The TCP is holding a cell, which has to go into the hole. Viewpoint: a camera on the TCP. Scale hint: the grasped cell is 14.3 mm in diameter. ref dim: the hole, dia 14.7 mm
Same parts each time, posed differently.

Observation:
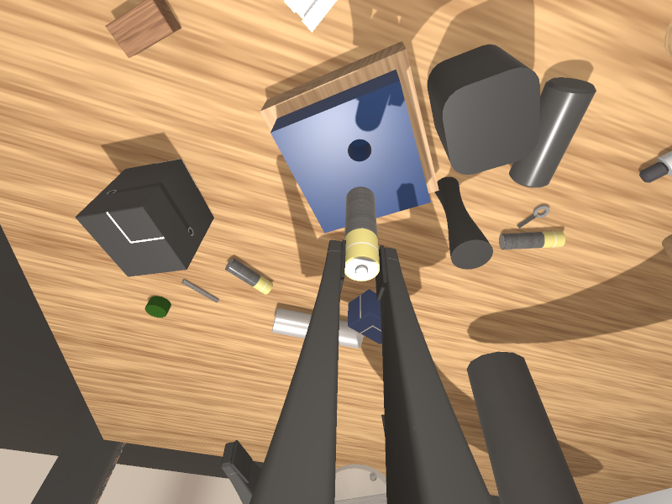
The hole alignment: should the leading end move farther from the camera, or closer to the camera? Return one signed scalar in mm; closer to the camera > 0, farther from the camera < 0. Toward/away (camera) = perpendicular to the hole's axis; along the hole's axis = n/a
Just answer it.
0.0
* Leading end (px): (360, 198)
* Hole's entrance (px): (359, 150)

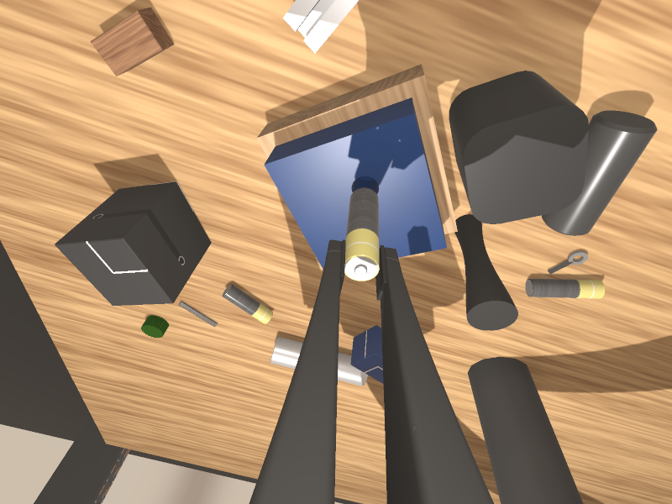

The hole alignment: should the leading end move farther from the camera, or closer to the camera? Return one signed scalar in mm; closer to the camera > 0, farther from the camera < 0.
-1.7
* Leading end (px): (364, 199)
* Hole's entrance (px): (365, 188)

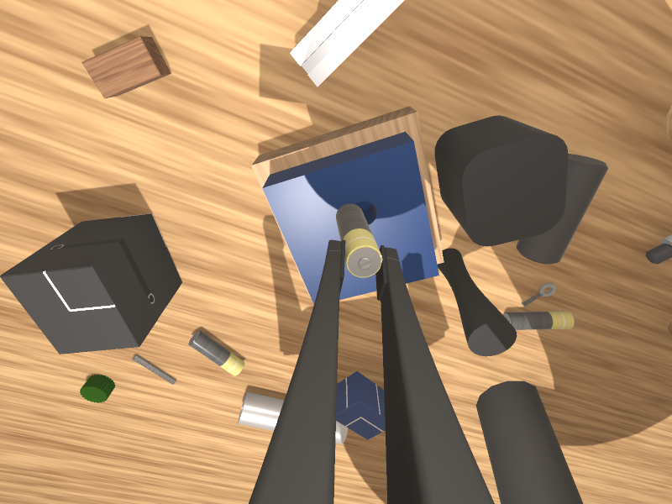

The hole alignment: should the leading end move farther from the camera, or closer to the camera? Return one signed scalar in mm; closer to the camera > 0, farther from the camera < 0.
-3.4
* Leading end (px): (349, 216)
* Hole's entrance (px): (363, 213)

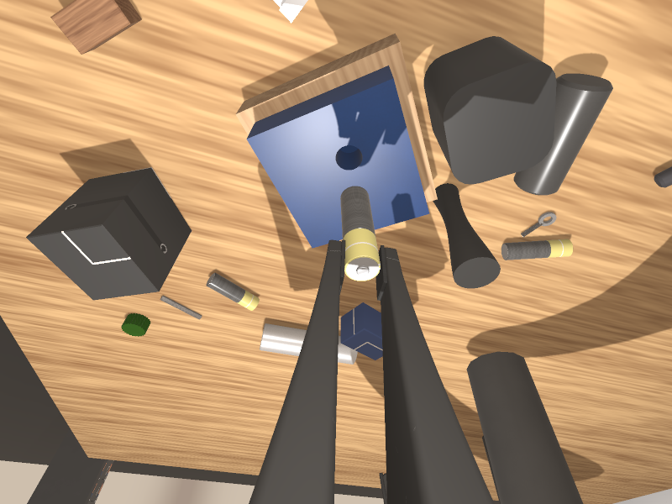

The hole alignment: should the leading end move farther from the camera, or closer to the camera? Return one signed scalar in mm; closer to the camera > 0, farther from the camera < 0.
+7.6
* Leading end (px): (354, 197)
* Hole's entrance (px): (348, 158)

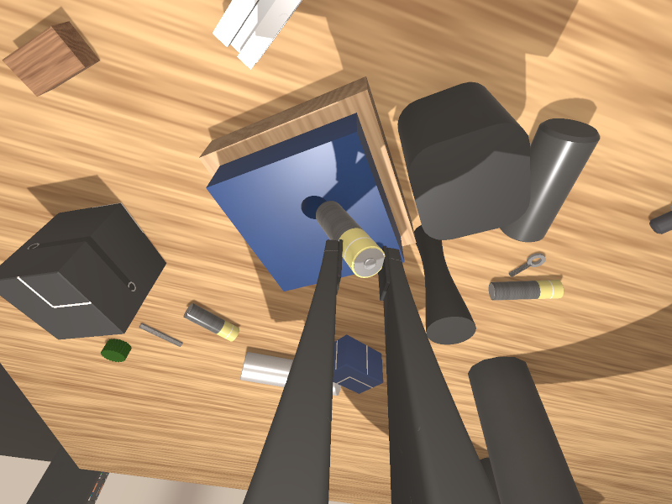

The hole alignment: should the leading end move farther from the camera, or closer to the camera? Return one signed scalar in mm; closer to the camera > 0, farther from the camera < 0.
+0.5
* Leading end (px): (328, 213)
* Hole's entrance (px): (315, 207)
